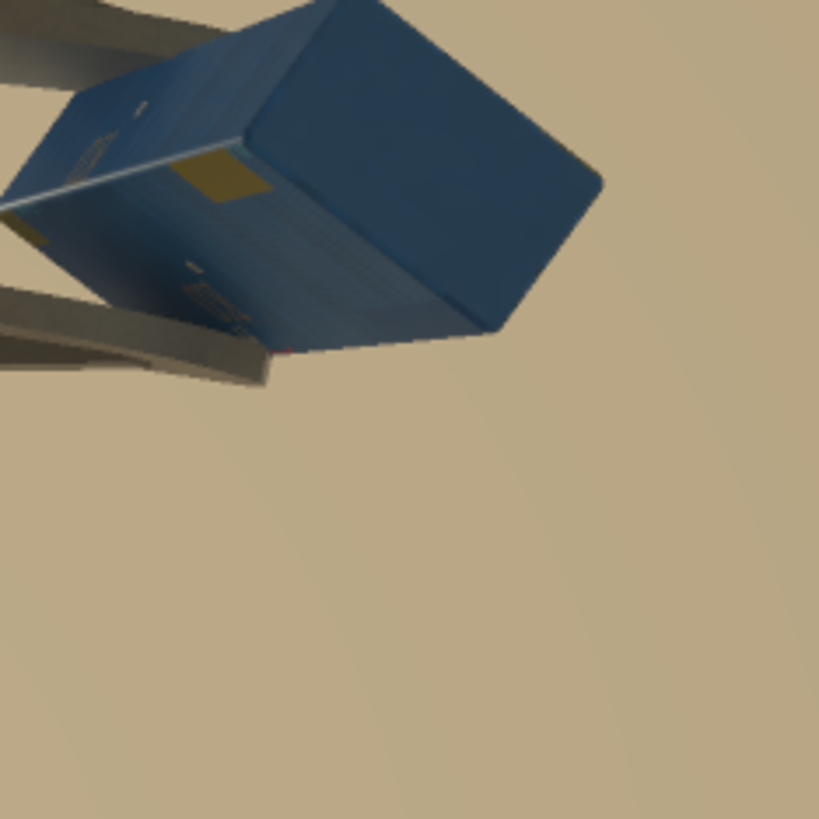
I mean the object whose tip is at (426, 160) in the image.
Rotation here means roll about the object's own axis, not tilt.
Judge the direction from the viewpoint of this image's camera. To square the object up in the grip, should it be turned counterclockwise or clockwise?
counterclockwise
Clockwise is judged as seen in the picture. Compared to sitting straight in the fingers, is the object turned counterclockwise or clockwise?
clockwise
